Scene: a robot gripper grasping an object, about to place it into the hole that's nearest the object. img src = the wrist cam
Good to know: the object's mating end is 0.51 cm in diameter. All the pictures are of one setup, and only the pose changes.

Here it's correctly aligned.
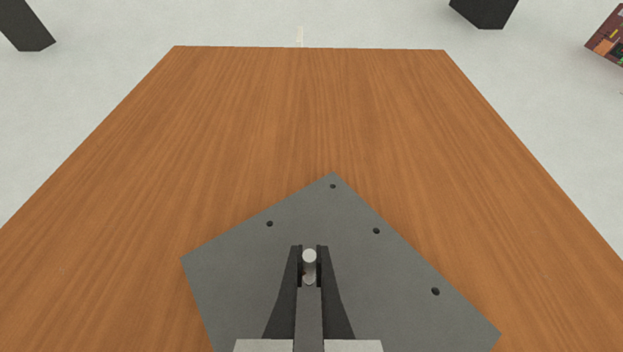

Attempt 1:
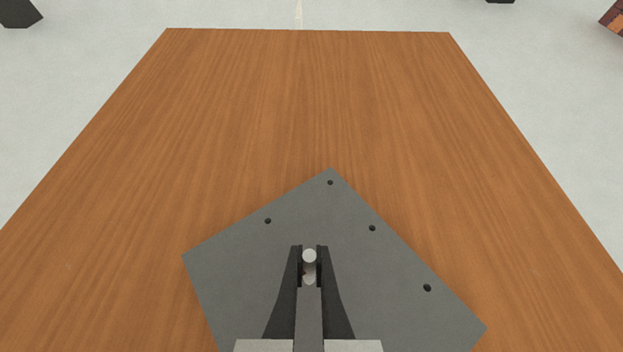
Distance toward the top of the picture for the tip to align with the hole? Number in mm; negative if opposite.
+3.3
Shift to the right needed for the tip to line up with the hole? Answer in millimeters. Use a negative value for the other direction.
-2.3
